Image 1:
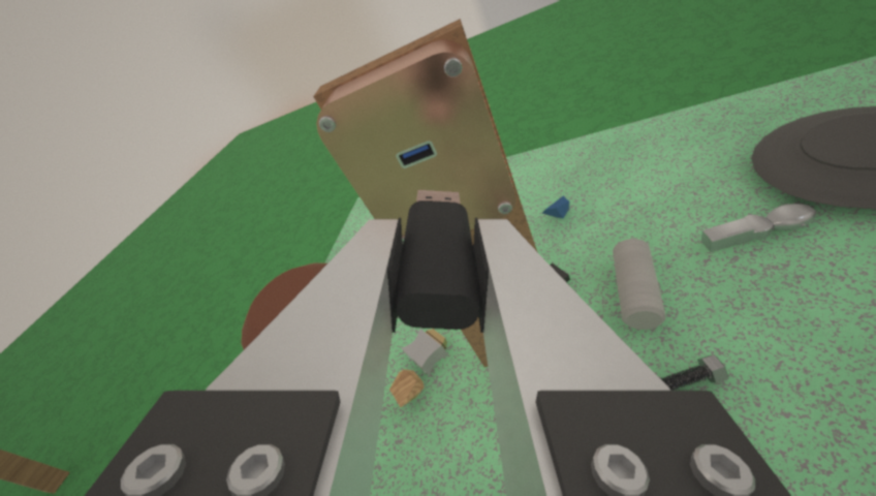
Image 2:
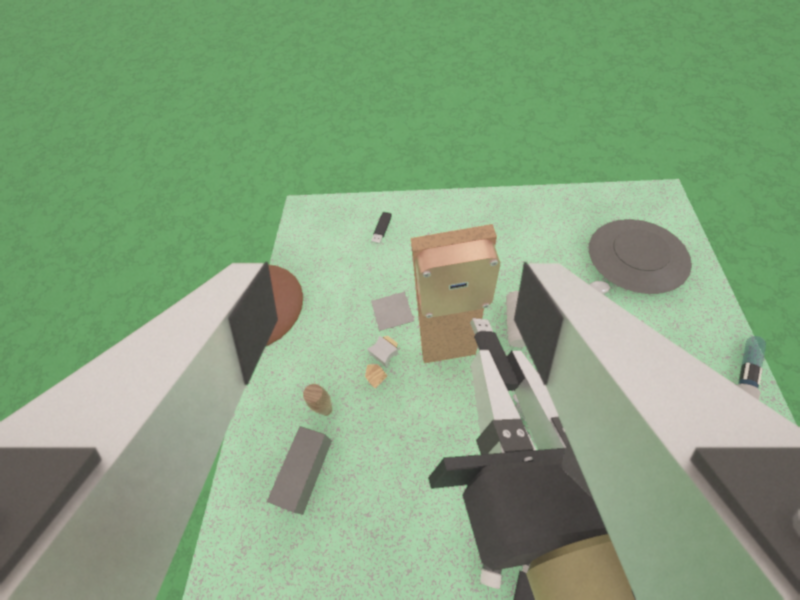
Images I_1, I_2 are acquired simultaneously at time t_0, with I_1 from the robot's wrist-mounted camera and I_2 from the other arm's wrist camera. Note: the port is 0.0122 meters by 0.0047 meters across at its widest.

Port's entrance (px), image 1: x=416, y=154
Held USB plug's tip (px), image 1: x=437, y=198
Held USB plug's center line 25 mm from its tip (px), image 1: x=437, y=238
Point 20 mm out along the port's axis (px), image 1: x=414, y=184
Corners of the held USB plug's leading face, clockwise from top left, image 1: x=417, y=189, x=458, y=192, x=457, y=206, x=417, y=203
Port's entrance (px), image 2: x=458, y=285
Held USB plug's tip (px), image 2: x=478, y=321
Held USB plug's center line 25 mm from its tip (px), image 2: x=491, y=350
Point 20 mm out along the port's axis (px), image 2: x=465, y=309
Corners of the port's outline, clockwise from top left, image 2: x=450, y=285, x=467, y=282, x=466, y=286, x=450, y=289
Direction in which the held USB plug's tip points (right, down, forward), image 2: [-0.19, -0.70, 0.69]
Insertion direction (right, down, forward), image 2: [-0.14, -0.83, 0.54]
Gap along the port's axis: 29.4 mm
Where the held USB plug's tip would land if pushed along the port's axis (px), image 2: x=468, y=285
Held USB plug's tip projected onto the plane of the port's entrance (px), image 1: x=437, y=151
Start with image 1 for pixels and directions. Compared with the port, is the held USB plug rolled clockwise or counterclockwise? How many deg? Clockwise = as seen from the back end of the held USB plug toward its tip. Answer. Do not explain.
Clockwise, 27 degrees
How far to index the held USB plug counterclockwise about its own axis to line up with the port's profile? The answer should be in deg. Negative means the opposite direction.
27
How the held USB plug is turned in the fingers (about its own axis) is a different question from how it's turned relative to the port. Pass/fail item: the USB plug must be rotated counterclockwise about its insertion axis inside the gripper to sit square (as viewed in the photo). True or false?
True
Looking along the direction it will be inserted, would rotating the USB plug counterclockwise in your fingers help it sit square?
Yes
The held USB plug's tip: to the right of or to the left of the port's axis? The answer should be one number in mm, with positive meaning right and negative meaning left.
7.4
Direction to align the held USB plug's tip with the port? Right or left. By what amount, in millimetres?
Left, 7.4 mm
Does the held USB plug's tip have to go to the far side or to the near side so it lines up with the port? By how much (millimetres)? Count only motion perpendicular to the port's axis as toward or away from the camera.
Far side, 1.5 mm
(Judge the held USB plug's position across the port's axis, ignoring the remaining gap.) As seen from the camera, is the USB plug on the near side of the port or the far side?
near
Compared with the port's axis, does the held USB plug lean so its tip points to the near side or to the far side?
Far side
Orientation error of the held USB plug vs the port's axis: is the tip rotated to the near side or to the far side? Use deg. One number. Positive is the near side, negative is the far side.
-11
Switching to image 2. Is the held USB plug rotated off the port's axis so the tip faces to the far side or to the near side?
Far side
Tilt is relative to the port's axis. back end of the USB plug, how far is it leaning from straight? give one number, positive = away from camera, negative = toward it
-10°
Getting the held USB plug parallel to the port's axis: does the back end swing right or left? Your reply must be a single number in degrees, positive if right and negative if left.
-6
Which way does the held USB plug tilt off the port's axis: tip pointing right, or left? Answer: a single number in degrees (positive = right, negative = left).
-6
